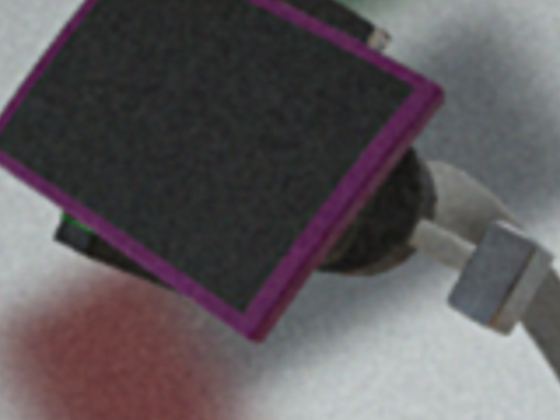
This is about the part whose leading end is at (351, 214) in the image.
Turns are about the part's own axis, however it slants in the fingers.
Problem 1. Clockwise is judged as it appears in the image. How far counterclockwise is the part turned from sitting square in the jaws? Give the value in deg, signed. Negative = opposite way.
-10.4
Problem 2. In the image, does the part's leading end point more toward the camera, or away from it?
toward
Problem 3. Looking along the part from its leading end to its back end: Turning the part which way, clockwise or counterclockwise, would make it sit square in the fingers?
counterclockwise
